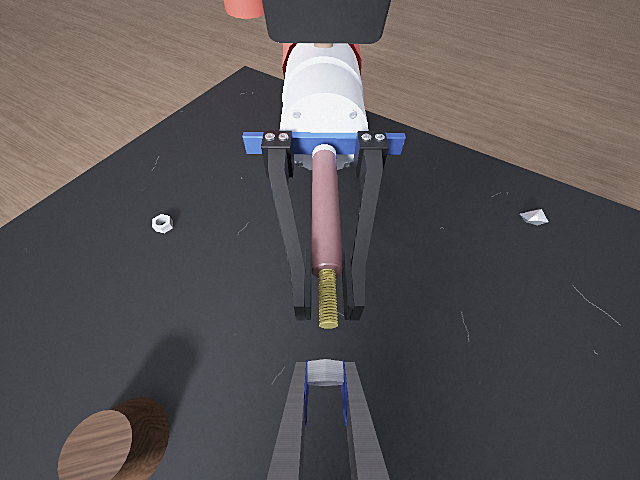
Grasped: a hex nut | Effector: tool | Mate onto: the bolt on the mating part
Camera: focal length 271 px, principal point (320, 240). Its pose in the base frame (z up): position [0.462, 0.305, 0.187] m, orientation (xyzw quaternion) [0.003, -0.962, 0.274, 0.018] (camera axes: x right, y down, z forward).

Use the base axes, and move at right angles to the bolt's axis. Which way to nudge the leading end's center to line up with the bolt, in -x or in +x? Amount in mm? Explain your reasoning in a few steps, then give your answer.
Move right ≈ 1.7 mm, along [-1.00, 0.00, 0.06]
Move away from the camera ≈ 0.1 mm, along [-0.06, 0.06, -1.00]
x: 1.7 × -1.0 + 0.1 × -0.06 = -1.7 mm
=> -x, 1.7 mm

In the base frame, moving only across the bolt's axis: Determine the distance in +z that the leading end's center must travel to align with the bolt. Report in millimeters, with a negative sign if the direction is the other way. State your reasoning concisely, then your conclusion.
Move right ≈ 1.7 mm, along [-1.00, 0.00, 0.06]
Move away from the camera ≈ 0.1 mm, along [-0.06, 0.06, -1.00]
z: 1.7 × 0.06 + 0.1 × -1.0 = 0.0 mm
=> 0.0

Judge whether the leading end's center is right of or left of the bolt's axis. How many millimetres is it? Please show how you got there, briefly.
Leading end at (325, 363), bolt at (328, 325)
Gap along the axis ≈ 14.1 mm
Pushed straight on, it lands at (324, 325)
Its miss has a component of 4.1 px left
Scale that way ≈ 2.46 px/mm
Offset = 4.1 / 2.46 = 1.7 mm
=> left, 1.7 mm

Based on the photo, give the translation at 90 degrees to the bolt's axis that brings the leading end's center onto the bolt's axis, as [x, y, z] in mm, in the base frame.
[-1.7, 0.0, 0.0]
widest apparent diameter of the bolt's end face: 19 px
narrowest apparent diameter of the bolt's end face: 6 px
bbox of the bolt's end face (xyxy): [319, 322, 338, 328]
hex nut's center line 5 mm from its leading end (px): (325, 377)
